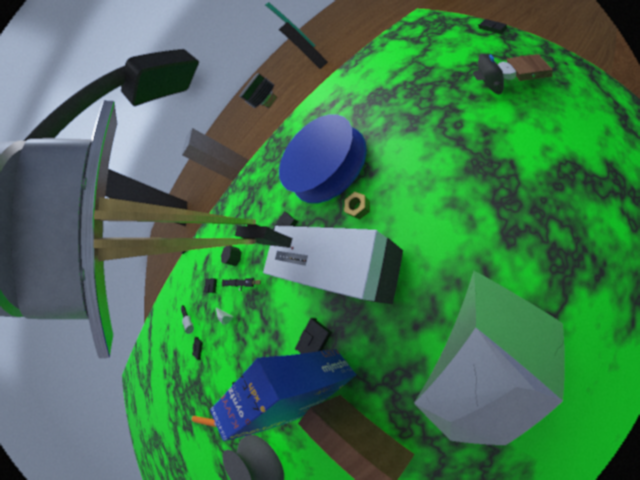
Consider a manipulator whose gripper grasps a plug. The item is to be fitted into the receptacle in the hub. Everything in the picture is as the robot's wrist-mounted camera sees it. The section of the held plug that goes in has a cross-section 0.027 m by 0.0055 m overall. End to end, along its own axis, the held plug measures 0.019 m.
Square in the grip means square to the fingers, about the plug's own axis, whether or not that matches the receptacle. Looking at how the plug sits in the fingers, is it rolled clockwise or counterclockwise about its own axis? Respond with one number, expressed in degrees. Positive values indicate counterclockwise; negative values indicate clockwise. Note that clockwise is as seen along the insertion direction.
-1
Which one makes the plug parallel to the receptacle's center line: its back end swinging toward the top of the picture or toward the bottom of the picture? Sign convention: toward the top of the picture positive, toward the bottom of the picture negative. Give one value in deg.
0
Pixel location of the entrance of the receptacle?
(290, 257)
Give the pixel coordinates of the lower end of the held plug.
(275, 241)
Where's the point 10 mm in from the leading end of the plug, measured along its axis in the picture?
(261, 236)
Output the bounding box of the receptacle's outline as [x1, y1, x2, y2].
[274, 250, 308, 265]
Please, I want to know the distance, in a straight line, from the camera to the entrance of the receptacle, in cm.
13.8 cm
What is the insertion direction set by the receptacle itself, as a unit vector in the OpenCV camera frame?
[0.63, 0.28, 0.72]
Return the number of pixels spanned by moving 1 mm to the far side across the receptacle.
1.1
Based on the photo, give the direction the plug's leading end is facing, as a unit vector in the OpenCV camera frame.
[0.63, 0.28, 0.72]
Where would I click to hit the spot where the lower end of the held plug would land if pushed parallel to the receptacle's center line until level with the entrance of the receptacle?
(292, 247)
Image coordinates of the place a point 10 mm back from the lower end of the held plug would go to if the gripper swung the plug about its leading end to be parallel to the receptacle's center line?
(261, 236)
